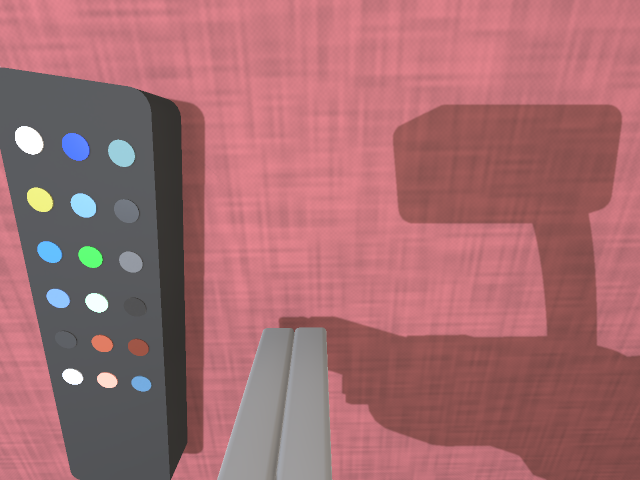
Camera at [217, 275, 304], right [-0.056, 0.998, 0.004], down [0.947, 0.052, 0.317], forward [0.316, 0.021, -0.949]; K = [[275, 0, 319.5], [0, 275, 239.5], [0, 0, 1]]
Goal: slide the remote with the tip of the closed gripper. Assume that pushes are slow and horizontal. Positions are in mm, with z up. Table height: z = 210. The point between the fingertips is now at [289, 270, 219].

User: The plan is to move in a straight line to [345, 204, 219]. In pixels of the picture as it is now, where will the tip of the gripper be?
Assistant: [140, 448]

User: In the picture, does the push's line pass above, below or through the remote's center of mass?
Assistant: Below it

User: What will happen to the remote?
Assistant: It slides, and turns clockwise by about 15° (seen from above).
